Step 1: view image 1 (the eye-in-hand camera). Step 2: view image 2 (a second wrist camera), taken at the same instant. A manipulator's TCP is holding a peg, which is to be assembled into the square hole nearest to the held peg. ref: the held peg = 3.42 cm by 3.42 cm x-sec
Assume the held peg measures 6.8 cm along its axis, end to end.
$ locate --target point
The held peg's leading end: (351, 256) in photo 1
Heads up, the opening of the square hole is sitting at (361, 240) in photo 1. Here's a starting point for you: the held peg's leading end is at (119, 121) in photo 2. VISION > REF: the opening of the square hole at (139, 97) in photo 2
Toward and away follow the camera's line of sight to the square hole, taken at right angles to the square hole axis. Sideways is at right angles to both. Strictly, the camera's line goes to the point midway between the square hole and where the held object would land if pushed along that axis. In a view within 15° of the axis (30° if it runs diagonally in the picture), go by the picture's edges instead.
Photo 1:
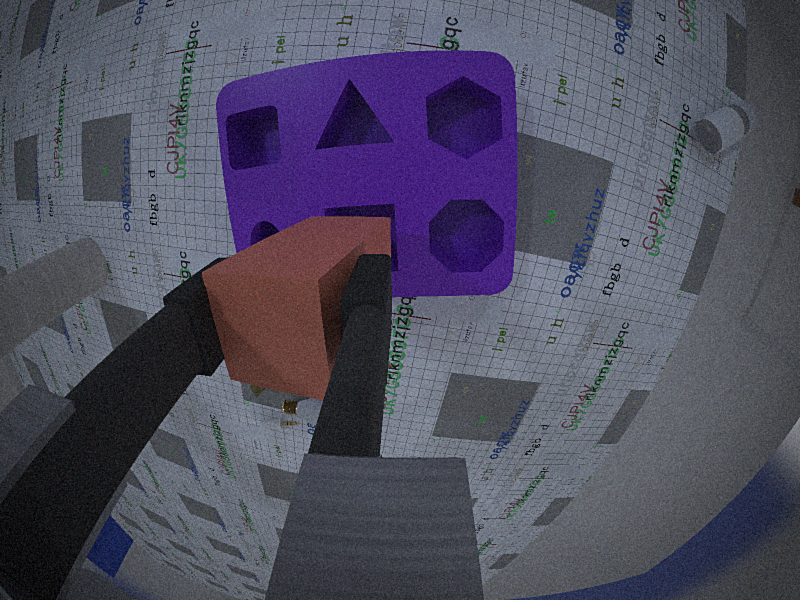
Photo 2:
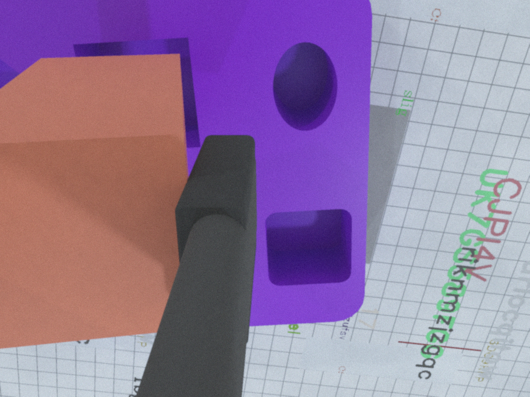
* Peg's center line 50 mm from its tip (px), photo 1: (296, 307)
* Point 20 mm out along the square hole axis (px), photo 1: (354, 252)
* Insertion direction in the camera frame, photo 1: [0.07, -0.41, 0.91]
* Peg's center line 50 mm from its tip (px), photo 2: (93, 198)
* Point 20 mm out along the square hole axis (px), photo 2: (124, 115)
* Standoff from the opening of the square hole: 26 mm
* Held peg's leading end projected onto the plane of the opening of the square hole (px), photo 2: (139, 98)
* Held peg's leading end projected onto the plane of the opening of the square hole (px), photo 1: (361, 240)
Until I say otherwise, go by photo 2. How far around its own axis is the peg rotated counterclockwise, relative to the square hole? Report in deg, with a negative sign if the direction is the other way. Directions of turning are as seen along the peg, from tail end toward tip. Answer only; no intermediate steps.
-3
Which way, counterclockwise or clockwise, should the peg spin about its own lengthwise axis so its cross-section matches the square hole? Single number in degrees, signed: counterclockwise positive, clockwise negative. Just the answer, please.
3
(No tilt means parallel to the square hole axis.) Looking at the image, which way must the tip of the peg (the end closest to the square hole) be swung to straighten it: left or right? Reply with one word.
right
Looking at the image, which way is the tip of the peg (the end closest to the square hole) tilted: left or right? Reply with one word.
left
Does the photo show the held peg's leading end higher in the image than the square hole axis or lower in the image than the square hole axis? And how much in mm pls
0 mm
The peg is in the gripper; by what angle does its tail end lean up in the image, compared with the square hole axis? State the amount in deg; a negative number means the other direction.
0
